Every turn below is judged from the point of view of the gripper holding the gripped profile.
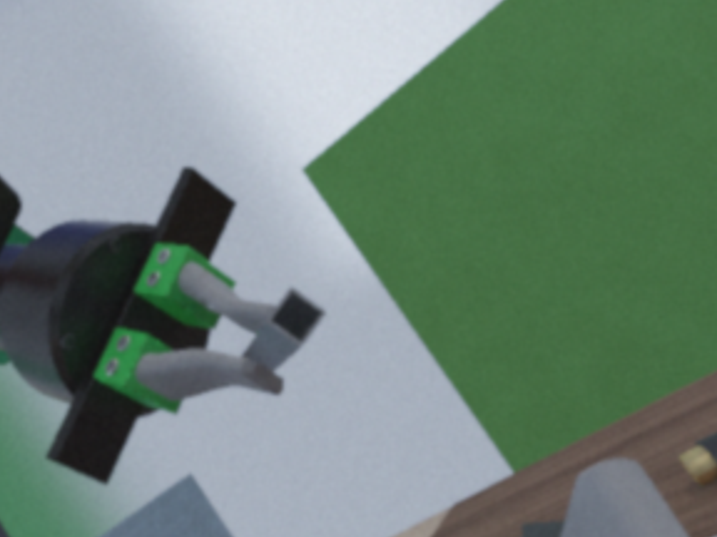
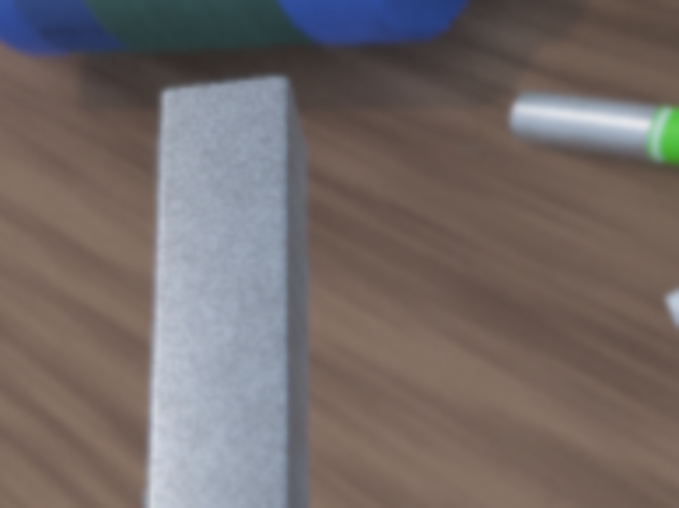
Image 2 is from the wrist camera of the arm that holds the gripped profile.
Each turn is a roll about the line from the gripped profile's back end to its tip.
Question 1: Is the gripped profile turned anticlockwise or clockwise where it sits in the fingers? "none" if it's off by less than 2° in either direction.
anticlockwise

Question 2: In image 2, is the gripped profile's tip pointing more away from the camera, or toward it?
away

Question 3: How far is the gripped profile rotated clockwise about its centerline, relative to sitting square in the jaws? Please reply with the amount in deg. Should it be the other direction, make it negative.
-11.8
